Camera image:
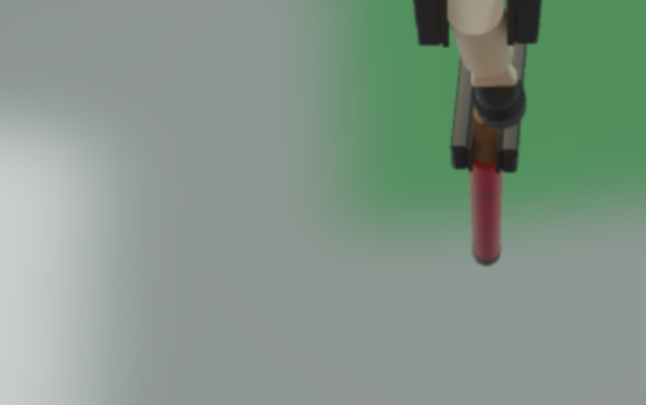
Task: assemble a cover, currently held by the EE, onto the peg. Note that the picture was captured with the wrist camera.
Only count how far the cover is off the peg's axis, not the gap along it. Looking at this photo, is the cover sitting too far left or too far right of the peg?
It's sitting too far right.
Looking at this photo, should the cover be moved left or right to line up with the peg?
It should be moved left.
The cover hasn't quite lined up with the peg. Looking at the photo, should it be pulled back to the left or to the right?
It should be pulled back to the left.
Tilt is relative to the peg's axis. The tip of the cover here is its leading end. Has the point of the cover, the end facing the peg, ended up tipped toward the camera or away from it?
Away from it
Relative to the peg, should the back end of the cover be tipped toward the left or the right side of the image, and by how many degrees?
Toward the right side, 4 degrees
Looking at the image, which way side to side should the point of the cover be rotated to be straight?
Left
